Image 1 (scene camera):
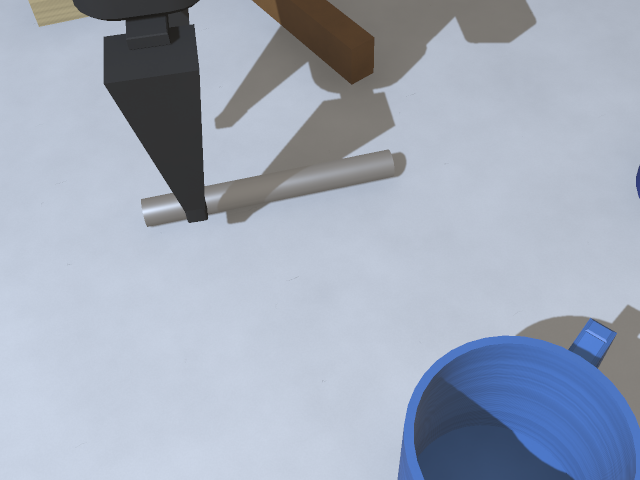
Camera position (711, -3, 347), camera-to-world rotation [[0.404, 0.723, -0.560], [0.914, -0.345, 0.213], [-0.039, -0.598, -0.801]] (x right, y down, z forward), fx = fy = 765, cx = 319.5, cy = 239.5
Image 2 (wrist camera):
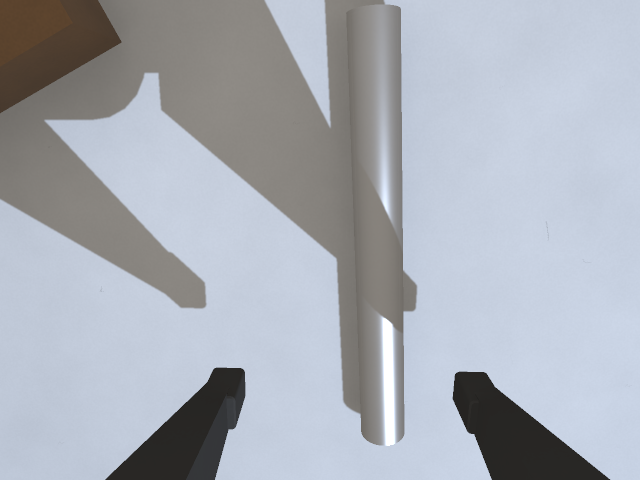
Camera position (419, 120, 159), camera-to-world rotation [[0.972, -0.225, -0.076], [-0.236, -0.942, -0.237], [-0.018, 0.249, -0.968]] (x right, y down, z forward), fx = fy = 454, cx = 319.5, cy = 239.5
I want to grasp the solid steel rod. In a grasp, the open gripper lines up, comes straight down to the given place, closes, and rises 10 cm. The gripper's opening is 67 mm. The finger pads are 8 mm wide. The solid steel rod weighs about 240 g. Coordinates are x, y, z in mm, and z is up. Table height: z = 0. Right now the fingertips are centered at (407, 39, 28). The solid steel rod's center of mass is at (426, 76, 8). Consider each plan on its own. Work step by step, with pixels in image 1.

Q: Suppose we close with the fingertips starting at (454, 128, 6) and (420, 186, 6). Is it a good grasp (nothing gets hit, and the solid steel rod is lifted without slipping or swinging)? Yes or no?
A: Open fingertips: (369, 193) and (429, 125)
Their height above the table: 6 mm
Way in: clear.
The fingers overlap it by 11 mm from their tips.
They only catch its edge, so the first finger pushes it aside.
Answer: No

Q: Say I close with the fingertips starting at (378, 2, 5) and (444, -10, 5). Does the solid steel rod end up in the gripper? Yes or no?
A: Open fingertips: (125, 176) and (135, 264)
Their height above the table: 5 mm
Way in: clear.
Between the pads: nothing. They close 5 mm to the side of it.
Answer: No
